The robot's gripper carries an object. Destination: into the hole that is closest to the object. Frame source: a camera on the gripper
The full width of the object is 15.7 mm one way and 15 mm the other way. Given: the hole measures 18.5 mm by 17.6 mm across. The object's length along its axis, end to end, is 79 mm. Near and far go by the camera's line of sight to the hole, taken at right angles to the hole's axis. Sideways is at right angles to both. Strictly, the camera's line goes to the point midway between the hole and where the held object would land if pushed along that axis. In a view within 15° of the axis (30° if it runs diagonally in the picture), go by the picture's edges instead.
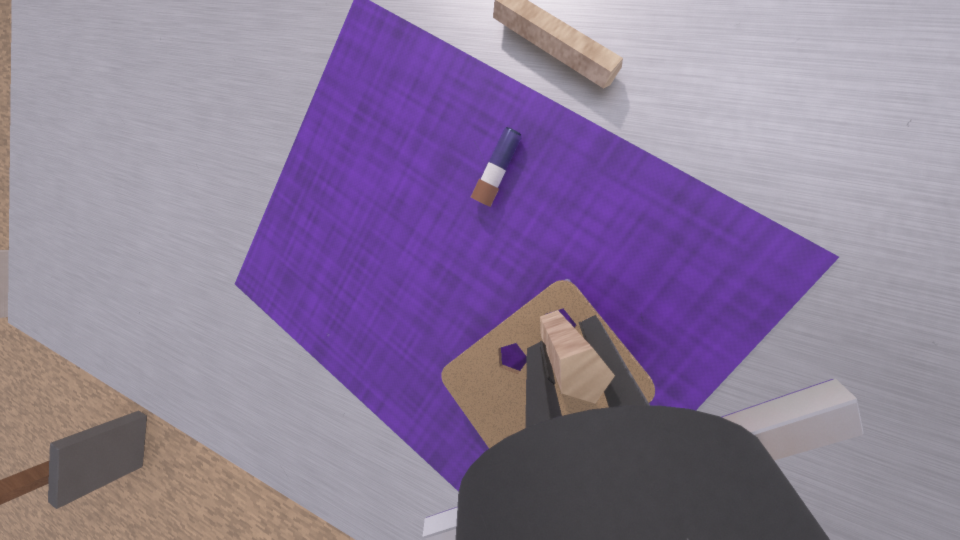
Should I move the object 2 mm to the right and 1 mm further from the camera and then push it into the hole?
Not yet. Swing the object's tail end 11° to the left and 9° further from the camera, pivoting on its tip. Then make that move, and push it straight in.
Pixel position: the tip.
(553, 325)
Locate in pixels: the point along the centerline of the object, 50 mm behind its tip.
(568, 349)
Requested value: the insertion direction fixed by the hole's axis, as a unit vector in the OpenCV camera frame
[0.32, -0.08, 0.94]
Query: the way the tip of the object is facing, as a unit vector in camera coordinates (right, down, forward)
[0.09, -0.01, 1.00]
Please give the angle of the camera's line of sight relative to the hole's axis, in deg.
15°
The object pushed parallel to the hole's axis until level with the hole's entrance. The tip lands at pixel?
(555, 321)
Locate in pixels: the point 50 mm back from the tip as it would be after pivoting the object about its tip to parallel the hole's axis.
(536, 356)
